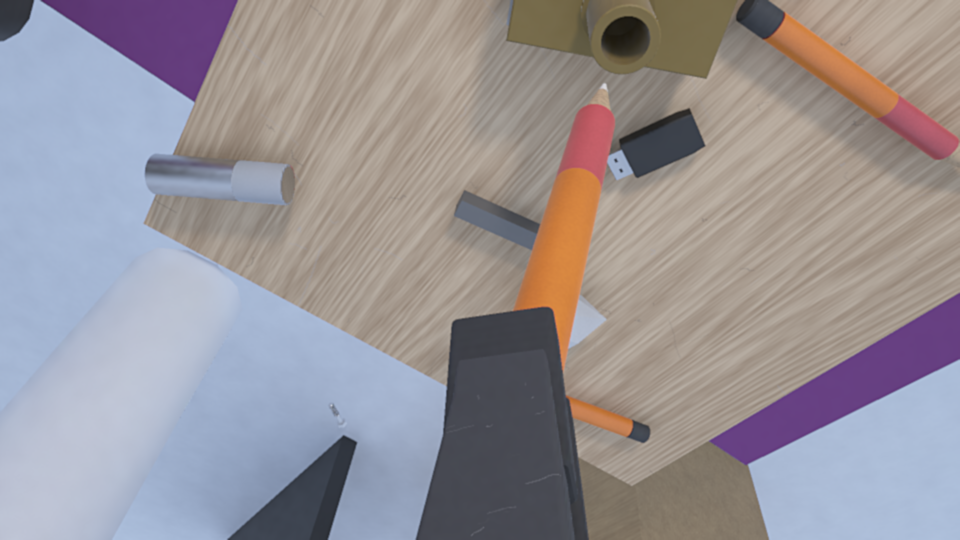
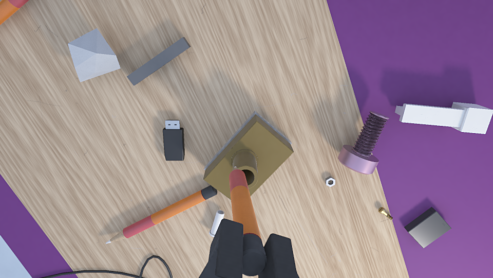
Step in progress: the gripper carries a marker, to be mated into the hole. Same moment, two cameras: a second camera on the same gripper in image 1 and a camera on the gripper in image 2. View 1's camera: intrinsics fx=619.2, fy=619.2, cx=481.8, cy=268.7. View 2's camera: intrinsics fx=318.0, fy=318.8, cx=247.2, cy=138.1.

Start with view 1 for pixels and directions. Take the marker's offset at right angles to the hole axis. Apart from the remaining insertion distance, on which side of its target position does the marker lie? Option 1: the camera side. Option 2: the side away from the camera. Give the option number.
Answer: 2
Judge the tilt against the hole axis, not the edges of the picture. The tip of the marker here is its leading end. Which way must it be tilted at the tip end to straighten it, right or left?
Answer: left
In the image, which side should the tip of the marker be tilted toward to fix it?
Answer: Left
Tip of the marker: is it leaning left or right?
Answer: Right.
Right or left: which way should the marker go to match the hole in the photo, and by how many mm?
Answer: Right, 9.5 mm
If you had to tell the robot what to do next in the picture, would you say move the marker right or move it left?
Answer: I'd say move it right.
